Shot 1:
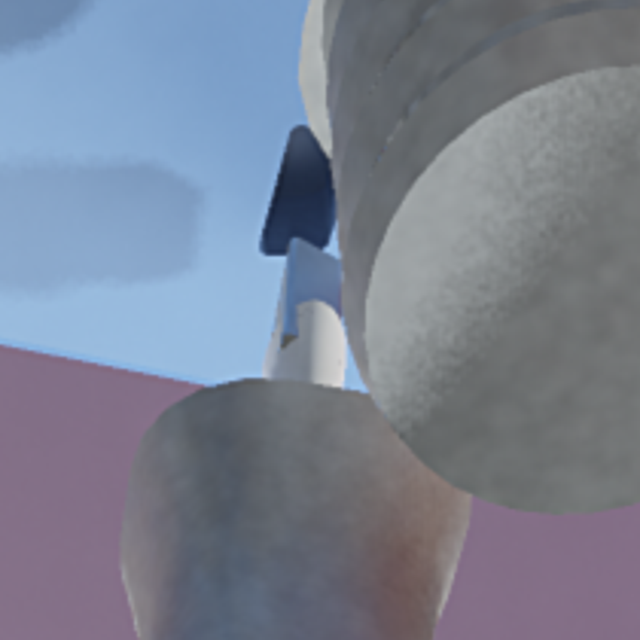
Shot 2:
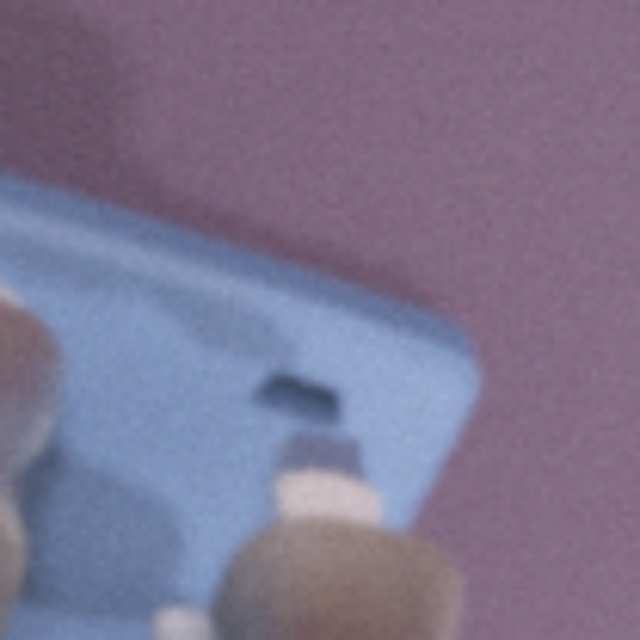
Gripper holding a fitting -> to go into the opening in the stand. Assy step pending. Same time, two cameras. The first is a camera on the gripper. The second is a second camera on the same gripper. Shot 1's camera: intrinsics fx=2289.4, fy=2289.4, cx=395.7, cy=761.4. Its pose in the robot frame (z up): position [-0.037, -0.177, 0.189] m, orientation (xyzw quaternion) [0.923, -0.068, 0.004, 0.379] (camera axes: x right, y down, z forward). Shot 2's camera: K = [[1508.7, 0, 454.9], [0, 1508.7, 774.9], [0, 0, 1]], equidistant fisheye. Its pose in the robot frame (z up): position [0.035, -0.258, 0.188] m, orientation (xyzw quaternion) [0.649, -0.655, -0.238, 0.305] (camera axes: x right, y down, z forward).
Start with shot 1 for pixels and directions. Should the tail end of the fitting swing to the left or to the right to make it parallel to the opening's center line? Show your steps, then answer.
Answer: Tip at (307, 298)
30 mm back along its center line: (288, 609)
If it were straight, that would be at (325, 597)
The difference has a component of 37.0 px to the left
At about 17.95 px/mm, that's 37.0 / 17.95 = 2.1 mm
Its tail end leans asin(2.1 / 30) = 4° that way, so its tip points to the right
So: right
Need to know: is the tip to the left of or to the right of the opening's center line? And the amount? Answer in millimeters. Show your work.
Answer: Tip at (307, 298), opening at (307, 197)
Gap along the axis ≈ 8.6 mm
Pushed straight in, it lands at (303, 228)
Its miss has a component of 5.6 px to the left
Scale that way ≈ 14.87 px/mm
Offset = 5.6 / 14.87 = 0.4 mm
So: left, 0.4 mm
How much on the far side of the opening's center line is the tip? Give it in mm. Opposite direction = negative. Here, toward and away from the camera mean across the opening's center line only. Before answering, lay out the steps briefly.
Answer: Shot 1: tip at (307, 298), opening at (307, 197)
Shot 2: tip at (323, 447), opening at (299, 398)
Let g be the gap along the axis, d the offset away from shot 1's camera, and s the offset to the right in shot 1
s ≈ -0.4 mm
In shot 1 it looks 6.4 mm out along the axis: 0.51 g + 0.86 d = 6.4
In shot 2 it looks 2.3 mm across the axis (right is positive): 1.0 d + 0.08 s = 2.3
Solving: g = 8.6 mm, d = 2.3 mm
So: 2.3
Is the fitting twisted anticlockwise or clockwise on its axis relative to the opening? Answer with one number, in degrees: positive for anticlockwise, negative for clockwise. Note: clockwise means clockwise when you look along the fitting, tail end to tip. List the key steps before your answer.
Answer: Across its tip, its midline runs from (280, 293) to (335, 303)
Matched to the opening, that would run from (280, 292) to (334, 305)
So it's rolled about 5° anticlockwise
So: 5
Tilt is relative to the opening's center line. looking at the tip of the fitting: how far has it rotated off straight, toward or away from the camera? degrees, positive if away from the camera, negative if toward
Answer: -2°
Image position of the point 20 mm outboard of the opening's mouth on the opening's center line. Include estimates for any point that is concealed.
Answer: (318, 369)
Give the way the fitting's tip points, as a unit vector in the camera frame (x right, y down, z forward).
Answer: [0.01, -0.72, 0.69]
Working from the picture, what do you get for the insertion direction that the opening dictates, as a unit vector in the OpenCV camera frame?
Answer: [-0.06, -0.70, 0.71]
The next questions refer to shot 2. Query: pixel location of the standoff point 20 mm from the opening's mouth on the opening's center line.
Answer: (301, 509)
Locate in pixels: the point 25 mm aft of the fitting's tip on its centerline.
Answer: (336, 620)
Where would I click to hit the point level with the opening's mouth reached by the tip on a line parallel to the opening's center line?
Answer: (322, 402)
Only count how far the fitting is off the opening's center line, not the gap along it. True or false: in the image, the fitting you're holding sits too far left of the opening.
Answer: False
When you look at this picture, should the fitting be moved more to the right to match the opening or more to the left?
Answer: left
